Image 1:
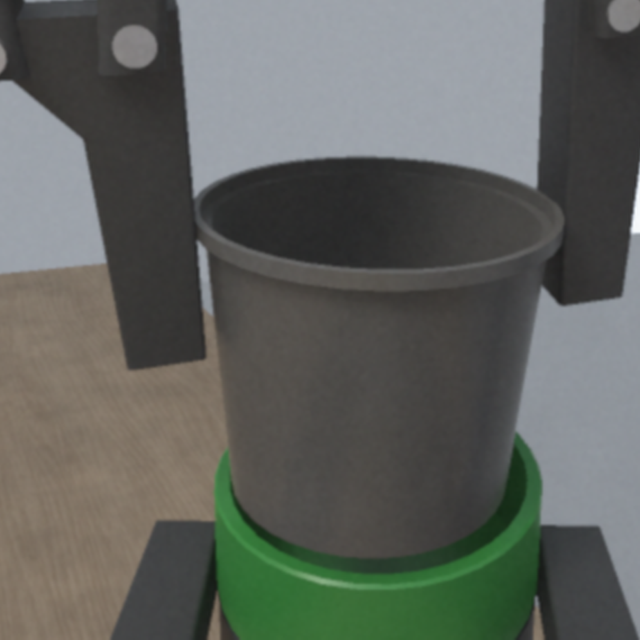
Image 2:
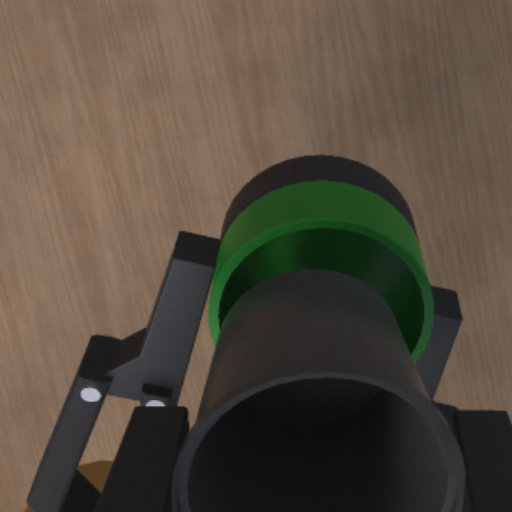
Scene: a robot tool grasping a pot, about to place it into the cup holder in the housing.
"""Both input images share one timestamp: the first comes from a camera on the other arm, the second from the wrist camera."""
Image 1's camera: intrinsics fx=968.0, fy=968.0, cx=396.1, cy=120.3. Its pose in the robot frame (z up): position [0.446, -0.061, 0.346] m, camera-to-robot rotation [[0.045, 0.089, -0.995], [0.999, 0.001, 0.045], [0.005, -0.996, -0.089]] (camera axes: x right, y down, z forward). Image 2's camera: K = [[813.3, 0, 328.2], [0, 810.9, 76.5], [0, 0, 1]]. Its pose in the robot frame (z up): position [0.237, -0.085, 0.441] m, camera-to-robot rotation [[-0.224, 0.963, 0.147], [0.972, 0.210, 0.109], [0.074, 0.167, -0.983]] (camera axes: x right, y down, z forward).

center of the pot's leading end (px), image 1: (369, 468)
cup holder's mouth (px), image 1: (378, 468)
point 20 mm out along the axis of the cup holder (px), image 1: (380, 343)
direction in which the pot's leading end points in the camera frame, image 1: [-0.04, 0.97, 0.22]
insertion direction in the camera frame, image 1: [-0.01, 0.96, 0.27]
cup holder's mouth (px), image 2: (321, 317)
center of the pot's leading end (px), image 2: (309, 349)
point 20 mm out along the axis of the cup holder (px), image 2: (324, 384)
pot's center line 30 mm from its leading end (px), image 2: (317, 458)
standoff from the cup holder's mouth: 3.8 mm
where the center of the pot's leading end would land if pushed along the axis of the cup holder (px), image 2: (309, 337)
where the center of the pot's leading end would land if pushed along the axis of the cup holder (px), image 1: (369, 491)
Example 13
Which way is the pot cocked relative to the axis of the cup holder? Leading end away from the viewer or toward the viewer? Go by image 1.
toward
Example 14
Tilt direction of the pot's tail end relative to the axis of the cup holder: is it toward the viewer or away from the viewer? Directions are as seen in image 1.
away
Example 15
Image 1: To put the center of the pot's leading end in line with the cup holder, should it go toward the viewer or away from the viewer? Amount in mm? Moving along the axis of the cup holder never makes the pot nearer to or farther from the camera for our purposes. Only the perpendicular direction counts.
away, 5.3 mm
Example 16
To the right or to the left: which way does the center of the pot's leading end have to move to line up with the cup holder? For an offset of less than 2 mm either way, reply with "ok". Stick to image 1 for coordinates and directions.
ok
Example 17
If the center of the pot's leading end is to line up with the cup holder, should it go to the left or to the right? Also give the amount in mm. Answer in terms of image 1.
right, 1.3 mm
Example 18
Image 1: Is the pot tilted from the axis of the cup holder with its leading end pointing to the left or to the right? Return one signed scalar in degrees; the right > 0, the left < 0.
-1
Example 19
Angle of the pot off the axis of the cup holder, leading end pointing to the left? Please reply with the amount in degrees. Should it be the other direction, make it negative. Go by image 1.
+1
